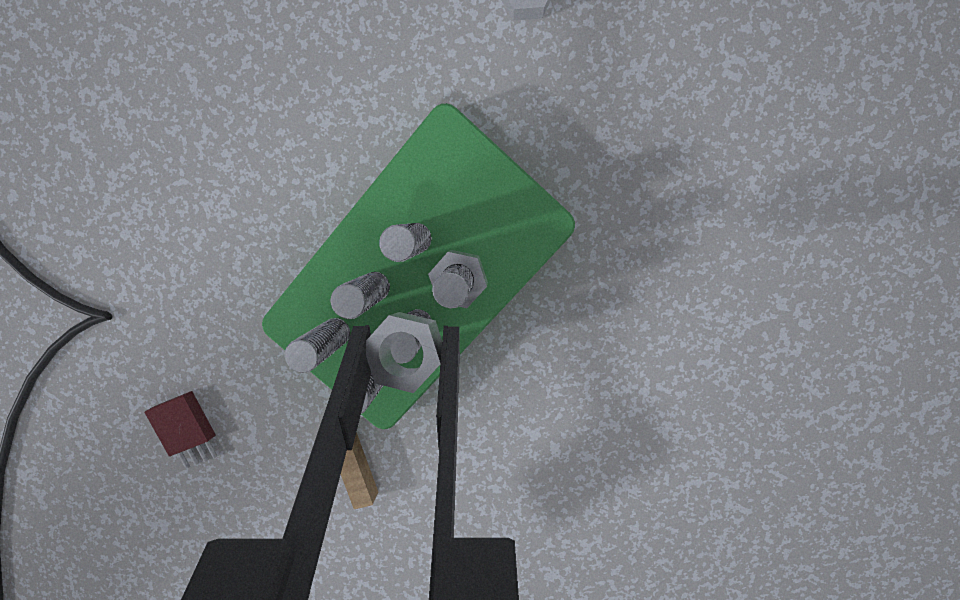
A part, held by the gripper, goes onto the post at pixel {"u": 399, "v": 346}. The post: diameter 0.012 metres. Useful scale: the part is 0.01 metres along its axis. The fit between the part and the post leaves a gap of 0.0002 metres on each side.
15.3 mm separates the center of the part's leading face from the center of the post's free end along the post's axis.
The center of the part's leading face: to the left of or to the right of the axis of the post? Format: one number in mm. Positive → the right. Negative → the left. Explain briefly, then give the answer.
Leading end at [410, 347], post at [399, 346]
Gap along the axis ≈ 15.3 mm
Pushed straight on, it lands at [420, 334]
Its miss has a component of 21.2 px to the right
Scale that way ≈ 3.01 px/mm
Offset = 21.2 / 3.01 = 7.0 mm
=> 7.0
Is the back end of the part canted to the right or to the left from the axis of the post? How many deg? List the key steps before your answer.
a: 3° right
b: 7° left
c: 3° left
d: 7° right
Leading end at [410, 347]
10 mm back along its center line: [401, 354]
If it were straight, that would be at [403, 358]
The difference has a component of 2.0 px to the left
At about 3.63 px/mm, that's 2.0 / 3.63 = 0.6 mm
Its back end leans asin(0.6 / 10) = 3° that way, so its leading end points to the right
=> c
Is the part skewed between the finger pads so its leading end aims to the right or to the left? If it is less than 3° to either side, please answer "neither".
right
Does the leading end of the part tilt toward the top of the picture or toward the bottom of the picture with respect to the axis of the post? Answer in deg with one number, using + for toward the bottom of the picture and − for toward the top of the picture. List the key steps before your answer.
Leading end at [410, 347]
10 mm back along its center line: [401, 354]
If it were straight, that would be at [403, 358]
The difference has a component of 4.4 px toward the top of the picture
At about 3.53 px/mm, that's 4.4 / 3.53 = 1.2 mm
Its back end leans asin(1.2 / 10) = 7° that way, so its leading end points toward the bottom of the picture
=> 7
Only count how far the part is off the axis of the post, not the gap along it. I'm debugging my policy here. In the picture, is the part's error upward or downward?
Upward
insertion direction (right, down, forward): [0.06, -0.17, 0.98]
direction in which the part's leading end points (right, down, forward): [0.11, -0.05, 0.99]
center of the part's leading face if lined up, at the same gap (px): [387, 362]
